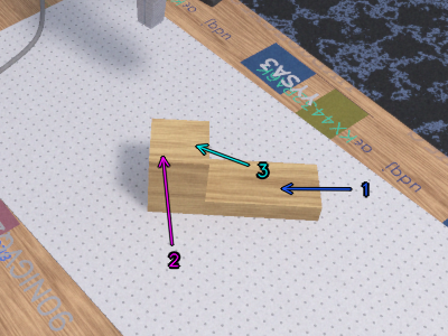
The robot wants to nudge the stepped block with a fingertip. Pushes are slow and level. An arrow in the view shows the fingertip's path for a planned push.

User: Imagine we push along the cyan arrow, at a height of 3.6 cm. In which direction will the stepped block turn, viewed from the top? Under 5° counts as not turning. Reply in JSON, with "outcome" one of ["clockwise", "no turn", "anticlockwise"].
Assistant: {"outcome": "anticlockwise"}
